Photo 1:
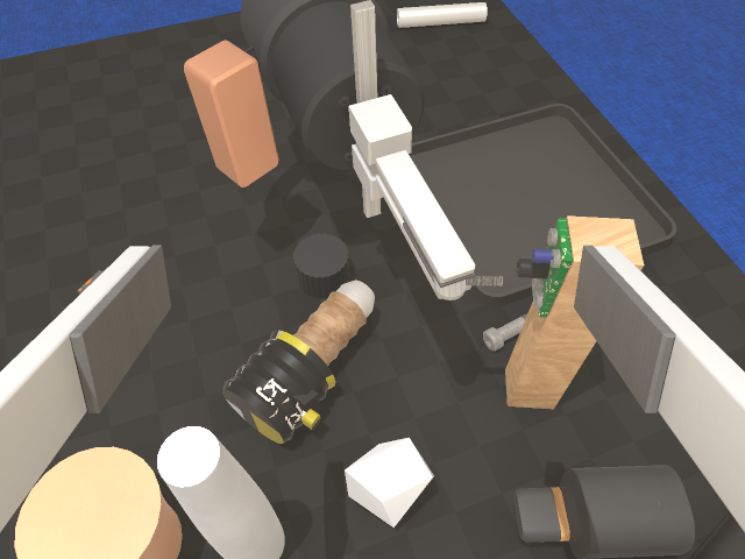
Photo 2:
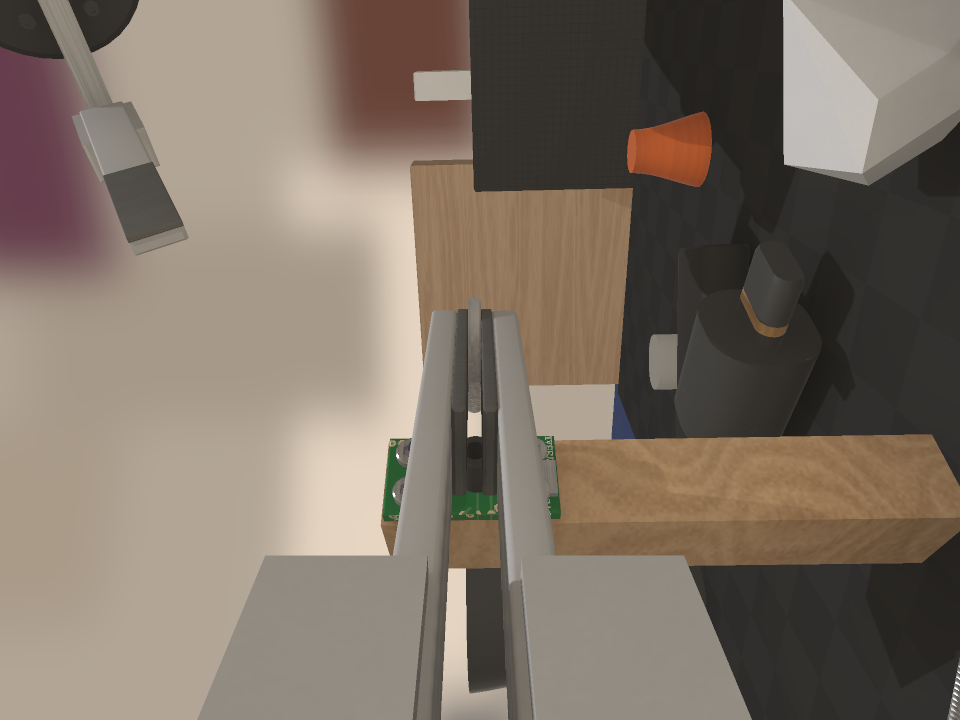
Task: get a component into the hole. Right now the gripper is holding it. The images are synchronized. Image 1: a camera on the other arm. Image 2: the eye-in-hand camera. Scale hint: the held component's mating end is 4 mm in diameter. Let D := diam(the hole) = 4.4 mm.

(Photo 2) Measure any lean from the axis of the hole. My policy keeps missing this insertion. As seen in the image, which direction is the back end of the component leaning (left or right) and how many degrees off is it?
Right, 1.7 degrees
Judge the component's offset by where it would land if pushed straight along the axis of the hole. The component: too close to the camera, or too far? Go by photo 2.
Too far
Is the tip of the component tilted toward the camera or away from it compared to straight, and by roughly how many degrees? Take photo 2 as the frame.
Toward the camera, 2.1°
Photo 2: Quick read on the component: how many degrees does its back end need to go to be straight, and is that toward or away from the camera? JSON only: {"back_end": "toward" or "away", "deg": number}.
{"back_end": "toward", "deg": 2.1}
